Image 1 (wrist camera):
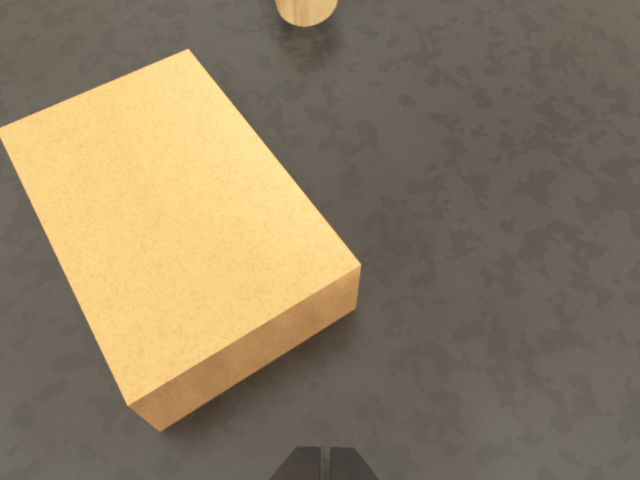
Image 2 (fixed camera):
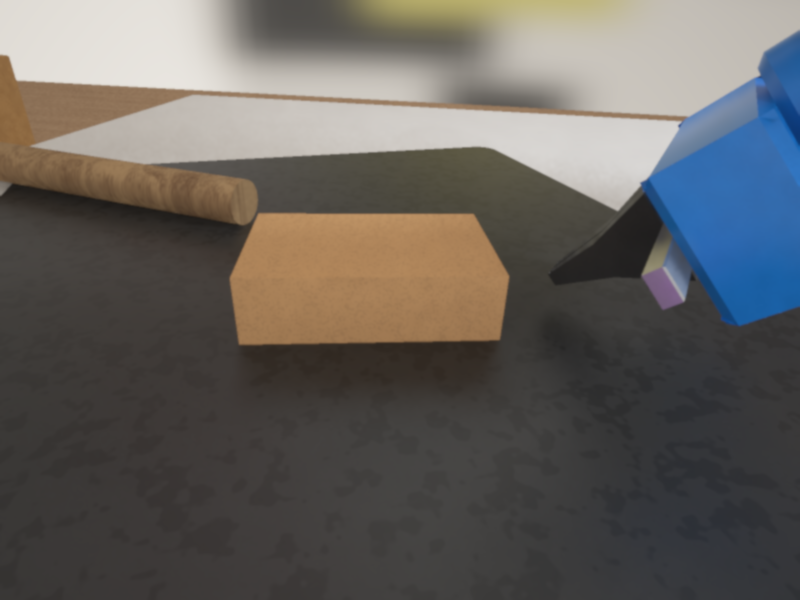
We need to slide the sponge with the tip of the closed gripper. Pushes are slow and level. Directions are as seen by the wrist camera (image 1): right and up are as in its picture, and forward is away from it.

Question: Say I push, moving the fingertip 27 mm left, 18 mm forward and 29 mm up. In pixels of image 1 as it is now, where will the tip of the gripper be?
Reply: [219, 311]

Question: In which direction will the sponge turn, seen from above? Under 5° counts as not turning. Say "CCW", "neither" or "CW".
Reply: neither
